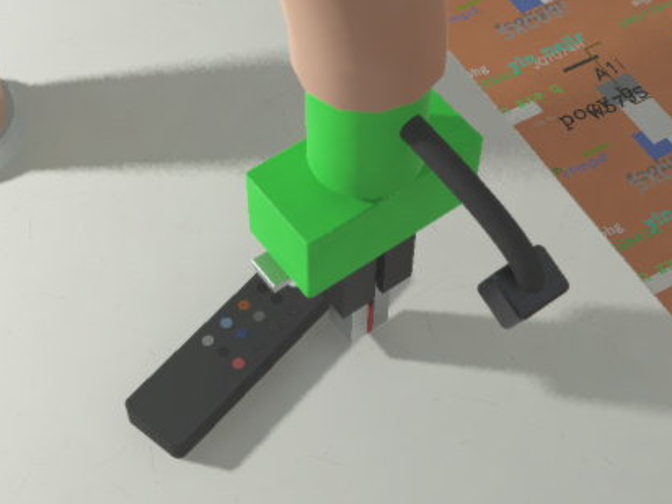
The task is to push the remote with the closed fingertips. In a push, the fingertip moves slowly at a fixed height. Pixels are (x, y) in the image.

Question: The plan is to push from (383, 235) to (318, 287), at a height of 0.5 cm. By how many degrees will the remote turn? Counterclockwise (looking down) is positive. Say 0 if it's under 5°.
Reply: 0
